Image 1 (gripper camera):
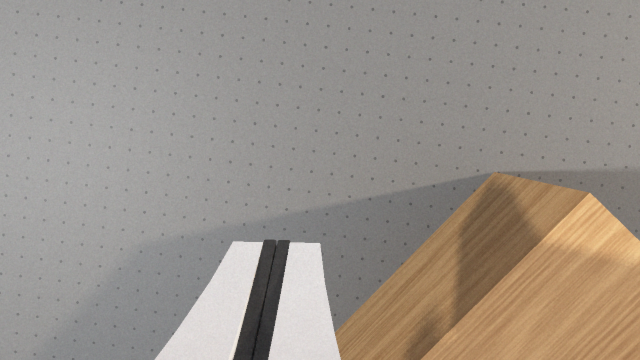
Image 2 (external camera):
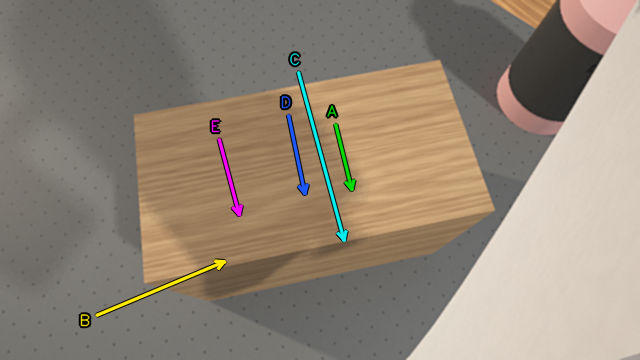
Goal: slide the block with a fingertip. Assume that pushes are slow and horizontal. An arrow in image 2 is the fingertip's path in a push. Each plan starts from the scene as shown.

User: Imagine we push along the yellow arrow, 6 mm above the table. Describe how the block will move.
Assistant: It slides along with almost no turn.

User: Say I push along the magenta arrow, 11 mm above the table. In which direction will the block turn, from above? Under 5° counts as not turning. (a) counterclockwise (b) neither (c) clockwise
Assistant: a

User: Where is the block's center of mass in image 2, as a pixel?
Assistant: (309, 196)
